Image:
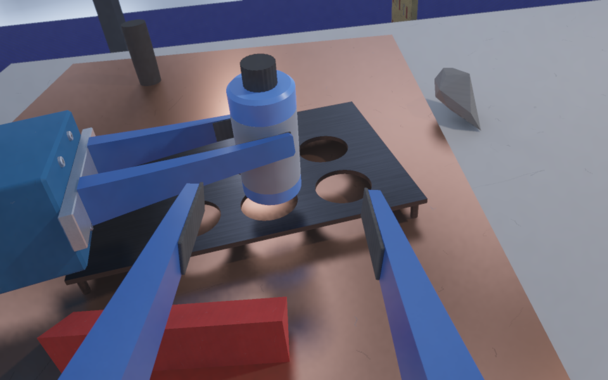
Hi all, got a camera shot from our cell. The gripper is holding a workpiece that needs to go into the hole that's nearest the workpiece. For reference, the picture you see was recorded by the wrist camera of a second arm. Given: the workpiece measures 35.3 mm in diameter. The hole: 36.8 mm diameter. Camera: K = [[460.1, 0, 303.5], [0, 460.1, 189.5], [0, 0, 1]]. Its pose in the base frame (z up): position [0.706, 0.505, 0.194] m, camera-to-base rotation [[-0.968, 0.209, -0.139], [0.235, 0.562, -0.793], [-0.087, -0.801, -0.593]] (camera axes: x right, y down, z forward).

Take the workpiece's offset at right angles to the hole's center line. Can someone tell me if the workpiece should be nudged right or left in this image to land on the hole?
It should be nudged left.

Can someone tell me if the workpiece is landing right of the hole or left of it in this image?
It's landing right of it.

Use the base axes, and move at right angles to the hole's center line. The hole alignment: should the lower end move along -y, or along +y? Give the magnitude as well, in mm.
-y, 4 mm

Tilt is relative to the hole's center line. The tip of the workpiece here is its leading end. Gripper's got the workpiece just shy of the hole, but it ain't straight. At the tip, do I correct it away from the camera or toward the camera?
Toward

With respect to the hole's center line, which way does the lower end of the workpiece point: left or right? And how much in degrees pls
Left, 2°

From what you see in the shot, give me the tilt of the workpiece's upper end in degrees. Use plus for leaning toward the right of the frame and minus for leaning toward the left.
2°

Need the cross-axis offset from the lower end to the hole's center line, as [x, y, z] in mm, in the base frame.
[3.2, -4.5, 0.0]

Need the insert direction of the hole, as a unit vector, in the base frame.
[0.00, 0.00, -1.00]

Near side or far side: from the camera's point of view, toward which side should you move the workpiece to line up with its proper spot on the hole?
Far side

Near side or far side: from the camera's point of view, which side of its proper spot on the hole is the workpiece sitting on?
Near side

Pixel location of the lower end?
(272, 187)

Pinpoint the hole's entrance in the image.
(269, 201)

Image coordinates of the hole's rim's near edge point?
(271, 219)

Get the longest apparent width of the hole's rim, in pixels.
58 px

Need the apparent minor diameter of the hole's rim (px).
35 px

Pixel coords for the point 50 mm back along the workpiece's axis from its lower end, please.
(264, 118)

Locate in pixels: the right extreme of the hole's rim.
(297, 197)

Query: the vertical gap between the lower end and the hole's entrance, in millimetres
14 mm

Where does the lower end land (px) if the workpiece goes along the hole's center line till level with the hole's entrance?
(275, 204)

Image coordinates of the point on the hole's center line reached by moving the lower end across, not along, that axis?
(266, 184)
